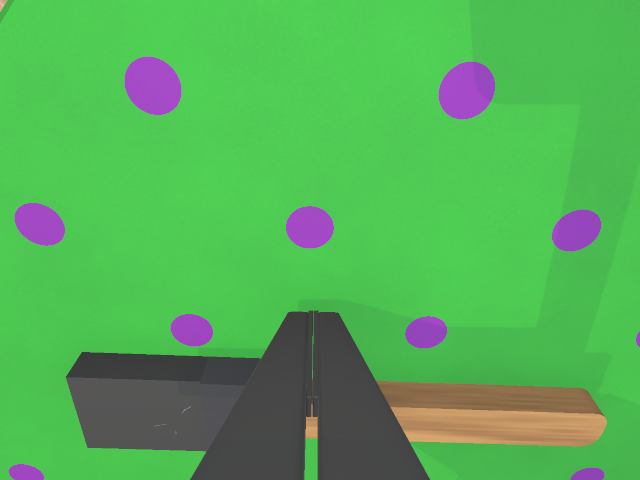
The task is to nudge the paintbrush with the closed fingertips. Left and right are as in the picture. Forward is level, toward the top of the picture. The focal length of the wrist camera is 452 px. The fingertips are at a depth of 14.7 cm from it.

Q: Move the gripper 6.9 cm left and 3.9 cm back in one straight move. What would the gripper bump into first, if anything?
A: The paintbrush

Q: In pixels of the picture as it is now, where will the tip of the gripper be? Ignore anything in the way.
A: (127, 404)

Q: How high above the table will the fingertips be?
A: 0.7 cm
